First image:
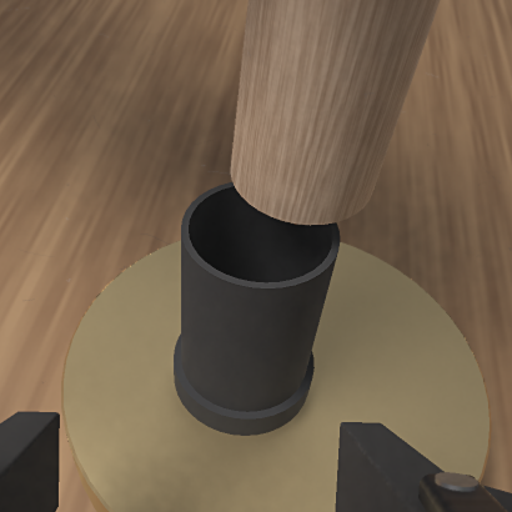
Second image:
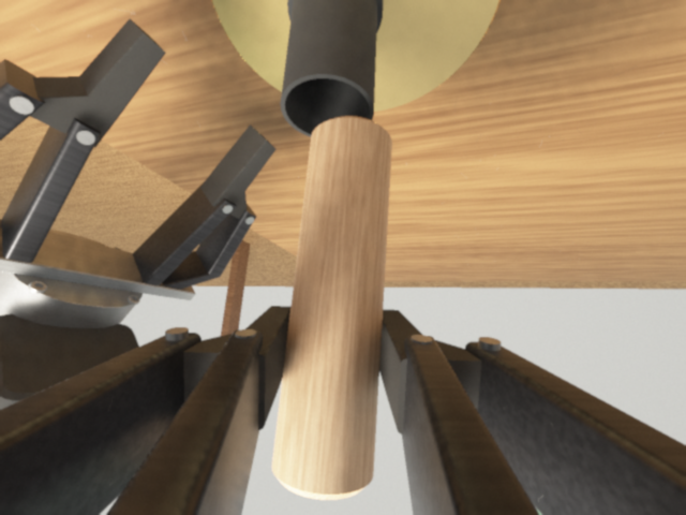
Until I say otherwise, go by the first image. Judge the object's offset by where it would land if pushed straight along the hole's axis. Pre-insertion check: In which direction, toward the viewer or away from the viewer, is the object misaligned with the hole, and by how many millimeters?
Away from the viewer, 7 mm
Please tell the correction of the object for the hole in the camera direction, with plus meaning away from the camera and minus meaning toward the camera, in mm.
-7 mm
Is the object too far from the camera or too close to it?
Too far from the camera, by 7 mm.
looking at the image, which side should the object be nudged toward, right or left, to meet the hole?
left
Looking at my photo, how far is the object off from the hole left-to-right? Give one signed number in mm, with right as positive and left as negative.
+6 mm
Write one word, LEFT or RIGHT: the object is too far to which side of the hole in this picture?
RIGHT
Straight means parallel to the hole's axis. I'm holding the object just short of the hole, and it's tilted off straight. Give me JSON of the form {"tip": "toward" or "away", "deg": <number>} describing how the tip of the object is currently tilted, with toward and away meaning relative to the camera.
{"tip": "away", "deg": 2}
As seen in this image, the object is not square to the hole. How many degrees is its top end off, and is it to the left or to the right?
2 degrees, to the right
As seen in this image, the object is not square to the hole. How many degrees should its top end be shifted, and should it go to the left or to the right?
2 degrees, to the left
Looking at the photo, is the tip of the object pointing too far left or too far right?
It's pointing too far left.
